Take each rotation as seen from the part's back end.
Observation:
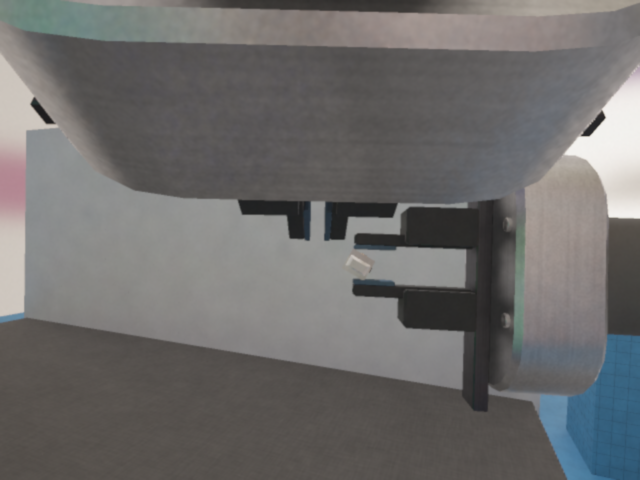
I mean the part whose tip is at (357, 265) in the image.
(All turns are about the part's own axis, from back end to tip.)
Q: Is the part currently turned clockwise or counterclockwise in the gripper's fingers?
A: counterclockwise

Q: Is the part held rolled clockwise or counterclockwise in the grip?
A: counterclockwise
